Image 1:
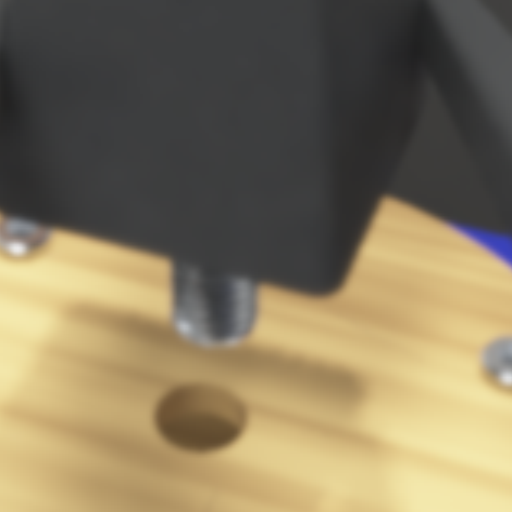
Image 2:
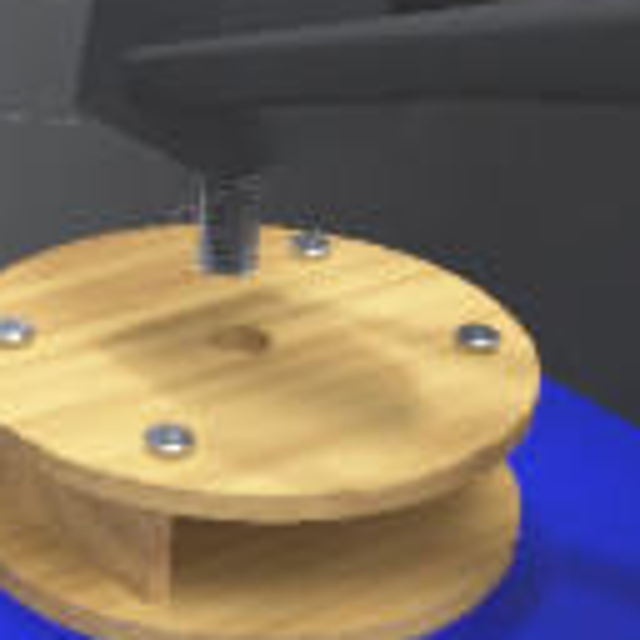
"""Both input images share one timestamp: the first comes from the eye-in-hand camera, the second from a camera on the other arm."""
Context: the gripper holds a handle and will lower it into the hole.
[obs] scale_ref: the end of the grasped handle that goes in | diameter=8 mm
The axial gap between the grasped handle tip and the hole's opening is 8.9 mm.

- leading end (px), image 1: (214, 318)
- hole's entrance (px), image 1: (200, 417)
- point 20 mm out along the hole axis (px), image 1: (200, 250)
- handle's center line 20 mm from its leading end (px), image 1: (216, 143)
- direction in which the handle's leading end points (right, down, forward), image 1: [0.04, 0.84, 0.54]
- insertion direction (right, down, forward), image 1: [0.04, 0.84, 0.54]
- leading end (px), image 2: (226, 266)
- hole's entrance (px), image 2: (240, 339)
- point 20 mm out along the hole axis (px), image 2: (249, 194)
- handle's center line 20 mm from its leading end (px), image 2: (235, 116)
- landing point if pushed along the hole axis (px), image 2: (222, 328)
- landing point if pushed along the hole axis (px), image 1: (214, 389)
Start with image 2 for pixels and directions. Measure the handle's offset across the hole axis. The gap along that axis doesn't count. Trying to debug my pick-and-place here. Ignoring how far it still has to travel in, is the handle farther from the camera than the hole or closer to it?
Farther
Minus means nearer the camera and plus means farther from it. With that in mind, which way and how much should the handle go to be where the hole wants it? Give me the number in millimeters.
-2.8 mm
